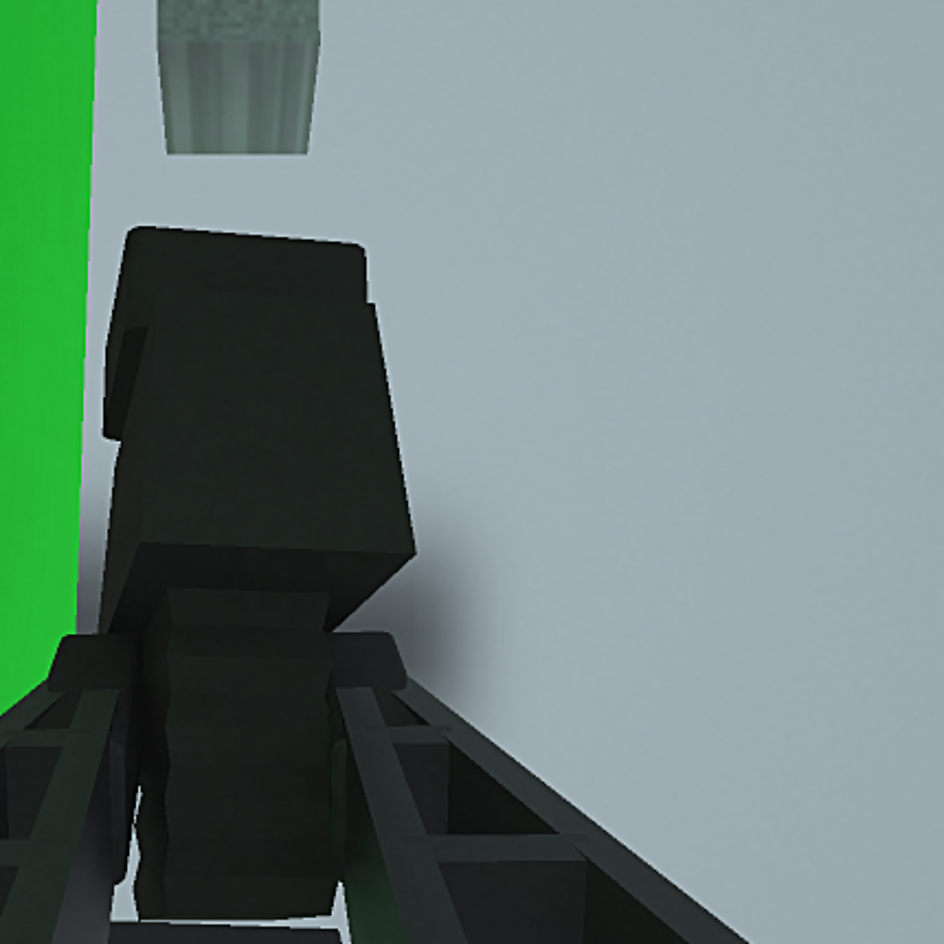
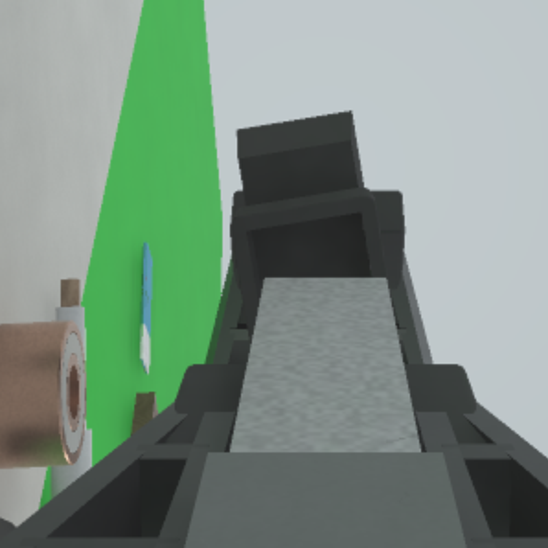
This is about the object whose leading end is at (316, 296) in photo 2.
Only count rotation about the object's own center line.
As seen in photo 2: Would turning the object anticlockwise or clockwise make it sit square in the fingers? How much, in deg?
9.4° clockwise
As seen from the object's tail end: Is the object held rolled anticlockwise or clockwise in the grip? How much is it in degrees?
9.4° clockwise
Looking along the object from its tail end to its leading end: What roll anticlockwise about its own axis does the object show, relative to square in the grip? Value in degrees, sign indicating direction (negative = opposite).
-9.4
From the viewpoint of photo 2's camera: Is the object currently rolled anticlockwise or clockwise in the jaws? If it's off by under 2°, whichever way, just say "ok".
anticlockwise
